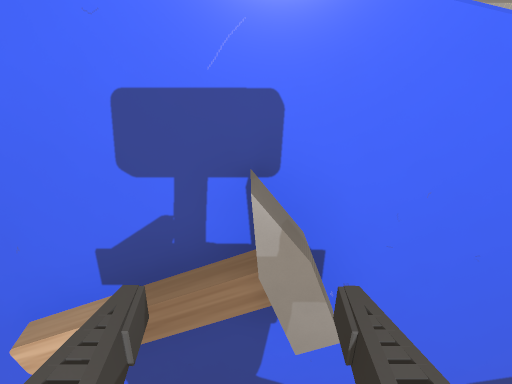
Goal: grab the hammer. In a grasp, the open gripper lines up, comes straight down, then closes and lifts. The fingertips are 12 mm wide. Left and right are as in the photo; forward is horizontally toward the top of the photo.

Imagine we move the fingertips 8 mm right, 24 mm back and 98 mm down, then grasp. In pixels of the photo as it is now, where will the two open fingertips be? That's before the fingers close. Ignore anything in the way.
(211, 205) and (309, 206)

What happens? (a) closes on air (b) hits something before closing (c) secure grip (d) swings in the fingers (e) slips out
d

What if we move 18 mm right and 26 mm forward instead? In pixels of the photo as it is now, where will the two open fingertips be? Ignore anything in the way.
(204, 222) and (413, 224)

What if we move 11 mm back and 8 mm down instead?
(158, 310) and (326, 310)
